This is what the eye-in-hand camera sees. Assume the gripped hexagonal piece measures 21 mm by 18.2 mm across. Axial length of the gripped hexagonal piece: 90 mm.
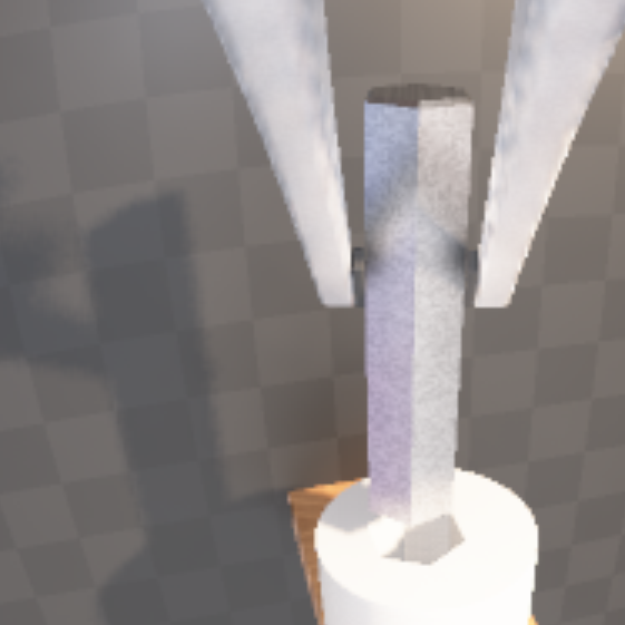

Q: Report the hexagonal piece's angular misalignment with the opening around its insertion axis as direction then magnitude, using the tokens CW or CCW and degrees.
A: CW 16
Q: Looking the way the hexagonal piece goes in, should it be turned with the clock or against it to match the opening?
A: Against it
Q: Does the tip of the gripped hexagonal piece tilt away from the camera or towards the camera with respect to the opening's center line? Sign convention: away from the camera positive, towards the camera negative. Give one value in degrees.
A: 1
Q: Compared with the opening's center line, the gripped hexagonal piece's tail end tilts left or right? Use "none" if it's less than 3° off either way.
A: none
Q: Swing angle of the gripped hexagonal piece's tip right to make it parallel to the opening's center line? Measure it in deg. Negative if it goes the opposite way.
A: 1
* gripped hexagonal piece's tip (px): (410, 500)
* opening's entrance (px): (416, 532)
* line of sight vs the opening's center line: 50°
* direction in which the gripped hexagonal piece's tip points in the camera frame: [-0.03, 0.80, 0.60]
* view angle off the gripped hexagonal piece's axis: 51°
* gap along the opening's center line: 0.0091 m
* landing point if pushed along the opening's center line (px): (411, 531)
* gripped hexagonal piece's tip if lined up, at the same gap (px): (415, 502)
